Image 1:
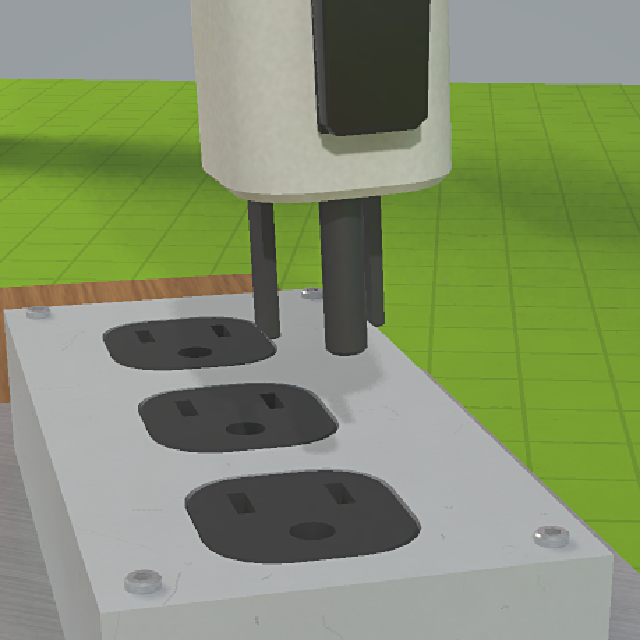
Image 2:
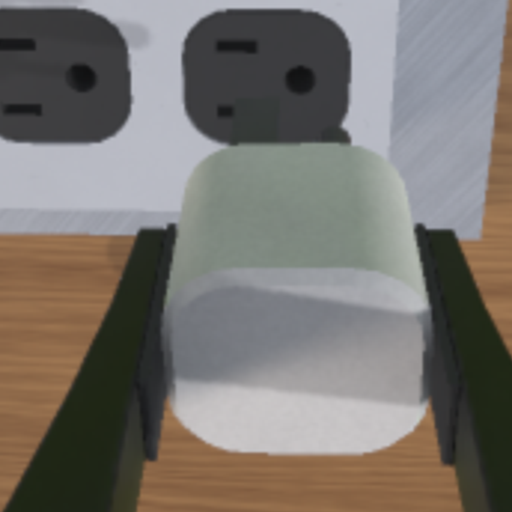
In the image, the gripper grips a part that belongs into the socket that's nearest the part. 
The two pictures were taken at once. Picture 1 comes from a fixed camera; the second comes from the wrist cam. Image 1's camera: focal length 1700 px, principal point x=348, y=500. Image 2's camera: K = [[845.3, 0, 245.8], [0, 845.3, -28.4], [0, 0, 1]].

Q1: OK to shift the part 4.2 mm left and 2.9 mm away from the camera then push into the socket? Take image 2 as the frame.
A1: No. Swing the part's tail end 2 deg toward the camera, pivoting on its tip. Then make that move, and guide it straight in.
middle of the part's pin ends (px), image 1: x=332, y=338
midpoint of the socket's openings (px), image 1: x=300, y=513
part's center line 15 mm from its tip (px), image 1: x=326, y=209
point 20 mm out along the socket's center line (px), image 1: x=298, y=356
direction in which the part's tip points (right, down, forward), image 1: [0.04, 0.93, 0.37]
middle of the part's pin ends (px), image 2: x=293, y=137
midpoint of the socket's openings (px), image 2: x=266, y=79
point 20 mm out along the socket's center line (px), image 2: x=265, y=143
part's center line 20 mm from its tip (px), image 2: x=294, y=230
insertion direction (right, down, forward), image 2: [0.03, -0.36, 0.93]
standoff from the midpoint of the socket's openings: 23.2 mm
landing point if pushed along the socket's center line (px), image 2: x=290, y=64
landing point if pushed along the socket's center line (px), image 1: x=332, y=522
